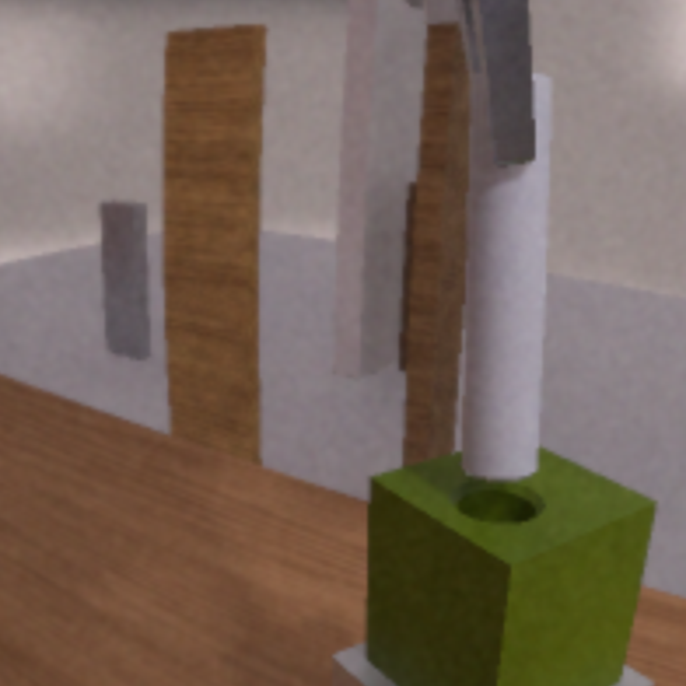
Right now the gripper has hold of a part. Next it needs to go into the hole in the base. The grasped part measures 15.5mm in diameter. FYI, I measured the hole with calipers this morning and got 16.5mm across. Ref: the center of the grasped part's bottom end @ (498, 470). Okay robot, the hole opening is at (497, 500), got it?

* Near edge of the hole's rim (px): (495, 519)
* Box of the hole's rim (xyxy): [457, 483, 536, 519]
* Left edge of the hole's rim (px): (457, 496)
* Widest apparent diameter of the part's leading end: 68 px
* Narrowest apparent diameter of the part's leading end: 21 px
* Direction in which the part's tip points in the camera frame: [-0.02, 0.97, 0.24]
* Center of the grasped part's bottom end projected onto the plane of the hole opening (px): (495, 501)
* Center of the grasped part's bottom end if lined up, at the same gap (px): (500, 470)
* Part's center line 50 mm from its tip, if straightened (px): (521, 224)

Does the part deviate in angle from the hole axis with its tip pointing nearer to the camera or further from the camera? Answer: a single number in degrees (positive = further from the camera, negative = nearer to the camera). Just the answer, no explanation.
-7

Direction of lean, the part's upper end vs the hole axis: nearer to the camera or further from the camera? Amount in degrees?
Further, 7 deg

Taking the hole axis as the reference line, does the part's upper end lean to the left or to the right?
Left
